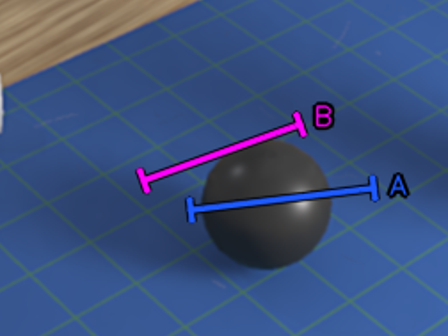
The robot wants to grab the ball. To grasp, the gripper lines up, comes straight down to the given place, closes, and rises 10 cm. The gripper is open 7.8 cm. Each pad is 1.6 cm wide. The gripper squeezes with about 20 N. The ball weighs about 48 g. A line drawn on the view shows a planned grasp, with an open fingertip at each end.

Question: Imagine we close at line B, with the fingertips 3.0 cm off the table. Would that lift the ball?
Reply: No.
